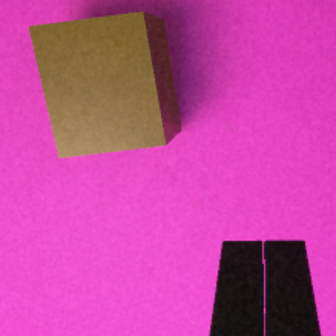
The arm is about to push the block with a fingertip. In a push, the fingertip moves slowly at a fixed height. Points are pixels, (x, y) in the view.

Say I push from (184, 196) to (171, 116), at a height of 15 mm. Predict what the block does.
It slides, and turns counterclockwise by about 15° (seen from above).
